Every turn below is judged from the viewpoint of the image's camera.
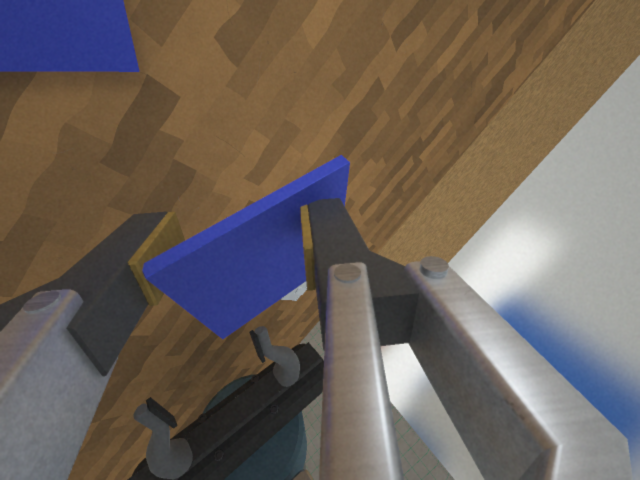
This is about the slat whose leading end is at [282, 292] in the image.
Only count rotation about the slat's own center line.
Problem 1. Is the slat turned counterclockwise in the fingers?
Yes
